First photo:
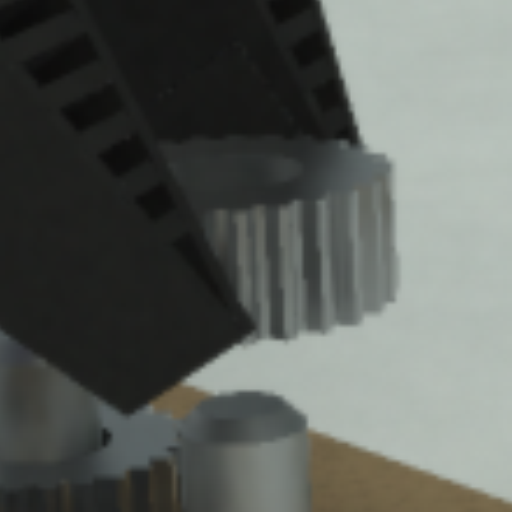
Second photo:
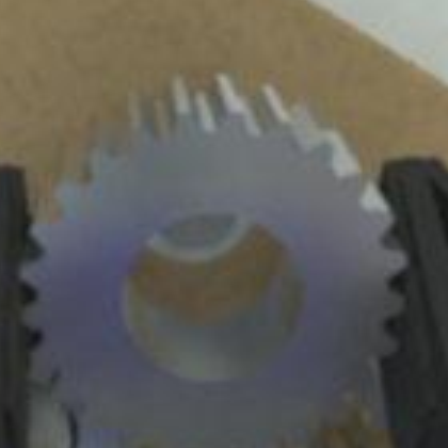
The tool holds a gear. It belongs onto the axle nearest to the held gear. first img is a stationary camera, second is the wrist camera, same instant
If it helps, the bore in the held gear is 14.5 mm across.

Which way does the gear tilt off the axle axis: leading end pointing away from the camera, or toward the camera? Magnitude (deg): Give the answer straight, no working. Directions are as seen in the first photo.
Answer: 0 degrees

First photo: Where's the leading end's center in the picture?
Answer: (235, 299)

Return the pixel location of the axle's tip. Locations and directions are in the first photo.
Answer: (241, 405)

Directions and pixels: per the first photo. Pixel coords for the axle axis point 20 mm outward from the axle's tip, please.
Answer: (229, 203)

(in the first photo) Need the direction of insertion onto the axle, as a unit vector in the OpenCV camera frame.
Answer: [0.04, 0.96, 0.28]

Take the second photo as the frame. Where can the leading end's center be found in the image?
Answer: (201, 246)

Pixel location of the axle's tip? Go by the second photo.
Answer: (194, 208)

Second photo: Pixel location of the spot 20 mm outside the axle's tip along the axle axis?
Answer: (210, 285)

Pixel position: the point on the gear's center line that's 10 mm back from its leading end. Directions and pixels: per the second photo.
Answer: (209, 287)

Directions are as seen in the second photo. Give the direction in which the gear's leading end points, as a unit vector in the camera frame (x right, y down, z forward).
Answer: [0.02, -0.33, 0.94]

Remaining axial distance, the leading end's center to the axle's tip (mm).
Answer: 10.6 mm

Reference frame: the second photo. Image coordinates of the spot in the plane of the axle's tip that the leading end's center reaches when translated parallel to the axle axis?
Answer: (193, 208)

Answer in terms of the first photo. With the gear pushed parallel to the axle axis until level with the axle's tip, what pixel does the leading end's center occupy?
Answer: (241, 404)
